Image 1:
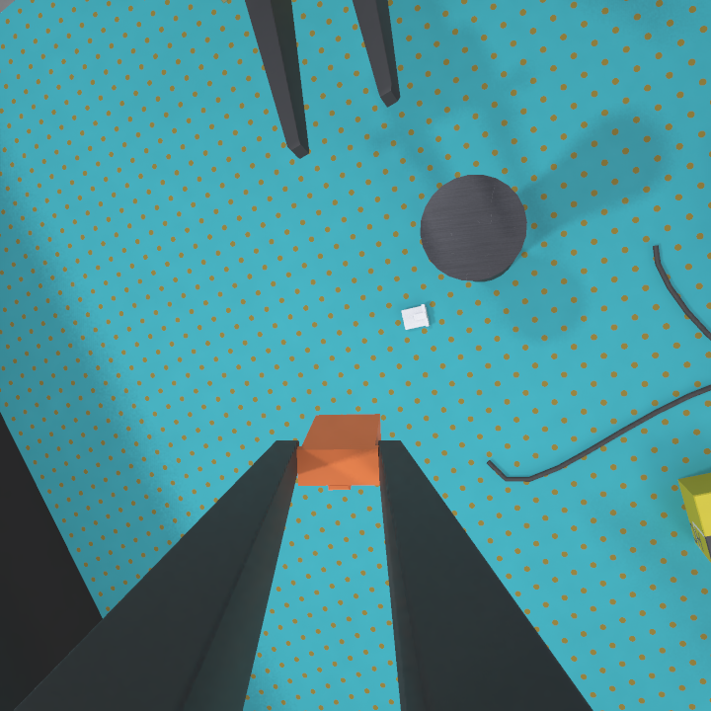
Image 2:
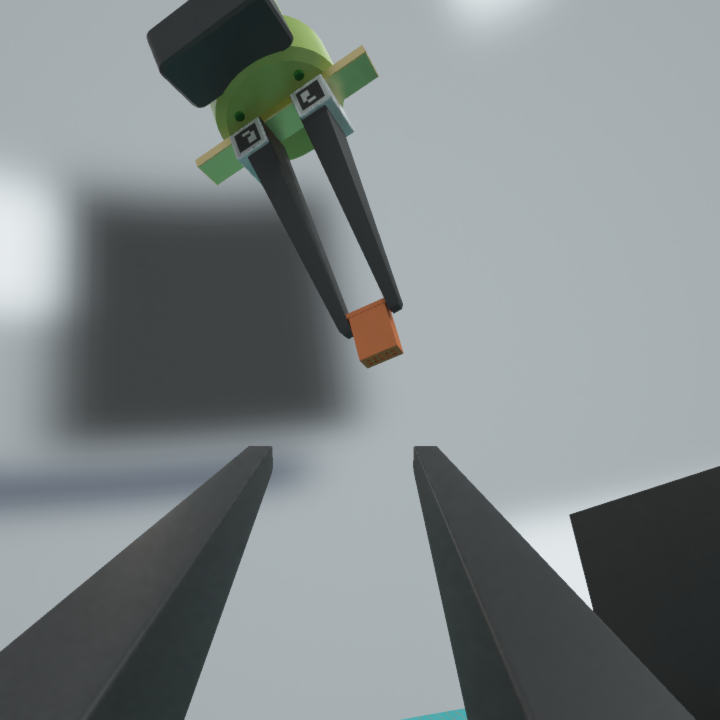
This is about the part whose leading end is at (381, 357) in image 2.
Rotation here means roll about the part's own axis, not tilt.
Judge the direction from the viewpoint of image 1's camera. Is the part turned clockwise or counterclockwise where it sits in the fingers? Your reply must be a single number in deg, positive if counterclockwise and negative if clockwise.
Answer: 3
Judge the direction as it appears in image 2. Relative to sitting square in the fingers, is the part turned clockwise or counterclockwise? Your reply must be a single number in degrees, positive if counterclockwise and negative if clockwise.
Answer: -3
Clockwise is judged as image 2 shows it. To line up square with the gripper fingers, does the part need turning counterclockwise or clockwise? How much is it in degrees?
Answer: 3° counterclockwise
